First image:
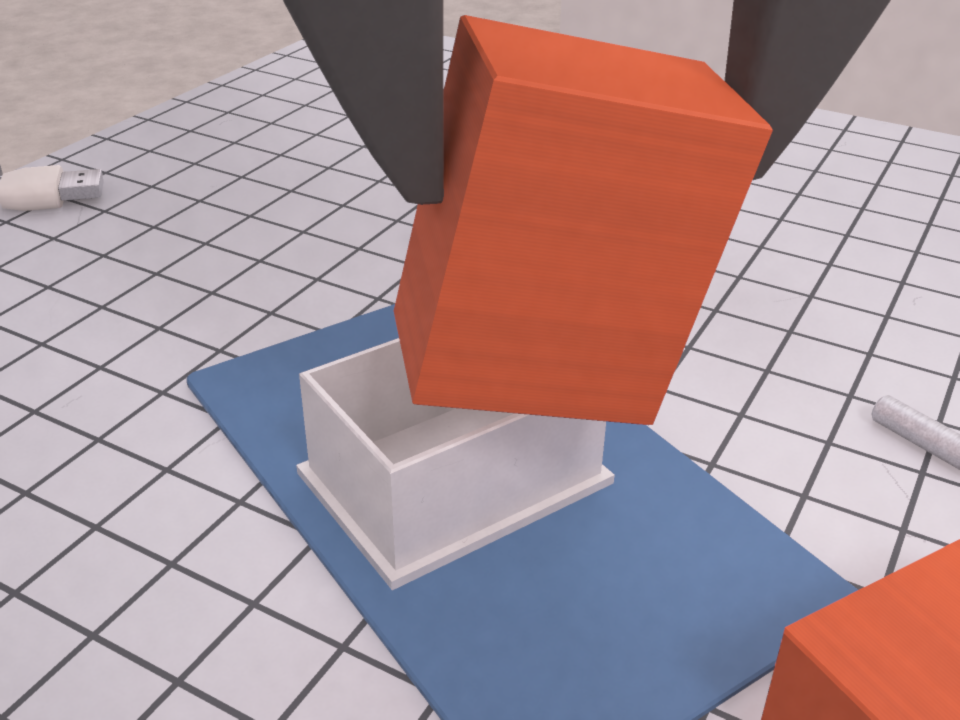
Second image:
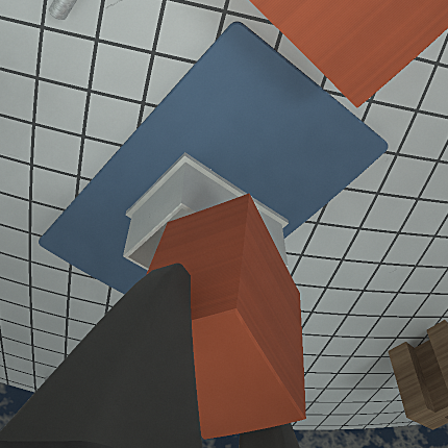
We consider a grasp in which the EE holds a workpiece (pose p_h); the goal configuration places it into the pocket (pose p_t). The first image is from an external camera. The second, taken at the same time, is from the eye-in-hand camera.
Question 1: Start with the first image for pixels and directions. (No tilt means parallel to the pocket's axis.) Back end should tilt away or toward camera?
toward
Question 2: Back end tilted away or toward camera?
away
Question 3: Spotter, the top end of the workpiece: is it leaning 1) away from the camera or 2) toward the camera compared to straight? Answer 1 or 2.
1
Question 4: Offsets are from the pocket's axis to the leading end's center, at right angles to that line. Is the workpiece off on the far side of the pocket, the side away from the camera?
No
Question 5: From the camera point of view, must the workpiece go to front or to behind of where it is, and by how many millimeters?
To behind, 13.9 mm
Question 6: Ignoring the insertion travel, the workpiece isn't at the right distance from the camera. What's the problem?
It's too close to the camera.
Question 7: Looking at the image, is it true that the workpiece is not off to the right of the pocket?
No
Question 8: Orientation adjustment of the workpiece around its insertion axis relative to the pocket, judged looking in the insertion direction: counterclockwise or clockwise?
counterclockwise
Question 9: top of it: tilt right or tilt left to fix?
left
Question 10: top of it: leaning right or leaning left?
right
